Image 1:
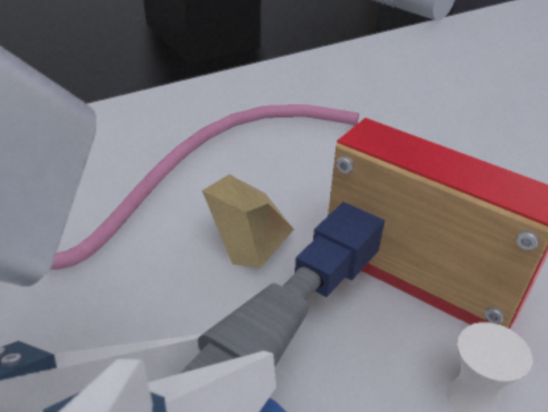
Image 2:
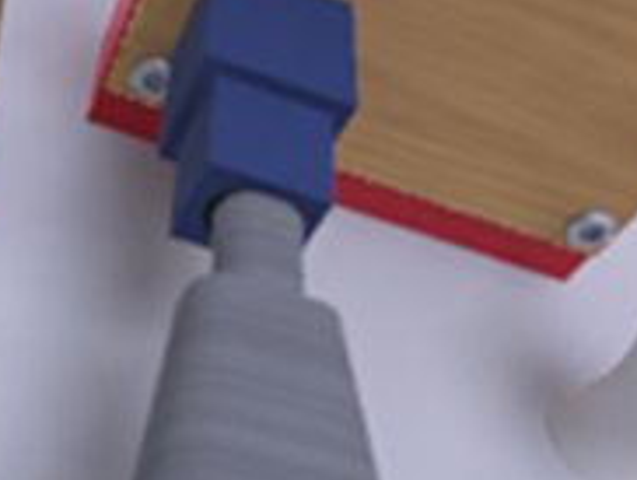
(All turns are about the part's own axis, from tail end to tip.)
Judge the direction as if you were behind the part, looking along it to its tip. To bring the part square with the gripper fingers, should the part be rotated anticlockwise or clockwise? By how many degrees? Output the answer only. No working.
anticlockwise, 23°

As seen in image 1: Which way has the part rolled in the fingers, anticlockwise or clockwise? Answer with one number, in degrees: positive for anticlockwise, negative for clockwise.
-23

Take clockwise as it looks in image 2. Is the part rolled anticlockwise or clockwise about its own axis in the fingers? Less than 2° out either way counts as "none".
clockwise

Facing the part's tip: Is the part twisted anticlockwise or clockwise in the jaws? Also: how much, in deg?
anticlockwise, 23°
